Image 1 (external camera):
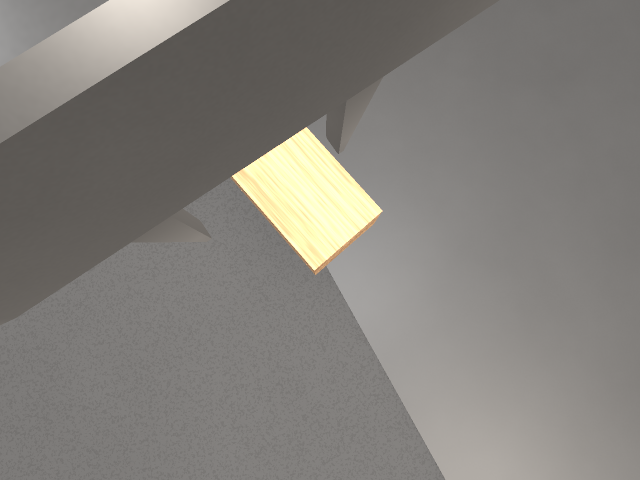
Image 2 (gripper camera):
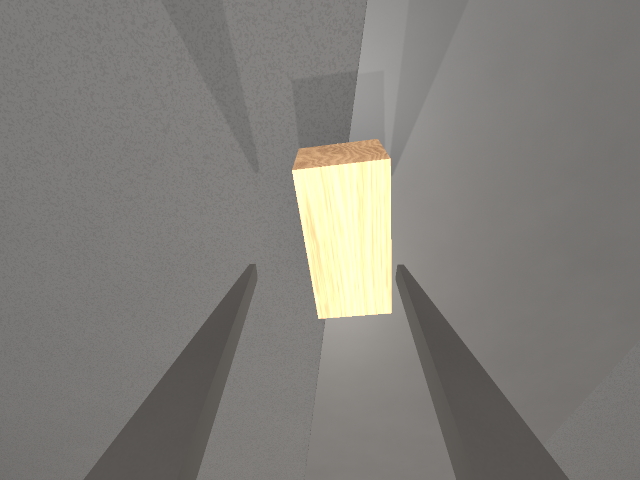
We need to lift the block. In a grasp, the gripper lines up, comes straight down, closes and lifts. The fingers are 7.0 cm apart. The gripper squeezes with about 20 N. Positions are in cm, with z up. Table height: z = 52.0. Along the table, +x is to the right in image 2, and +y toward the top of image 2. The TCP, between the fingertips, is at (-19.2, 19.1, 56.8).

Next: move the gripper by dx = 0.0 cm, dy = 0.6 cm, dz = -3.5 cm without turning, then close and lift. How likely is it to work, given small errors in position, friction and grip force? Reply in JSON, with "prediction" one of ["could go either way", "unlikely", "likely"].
{"prediction": "could go either way"}

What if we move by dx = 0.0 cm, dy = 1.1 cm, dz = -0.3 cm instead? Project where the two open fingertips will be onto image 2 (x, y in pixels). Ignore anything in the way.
(255, 247) and (398, 247)
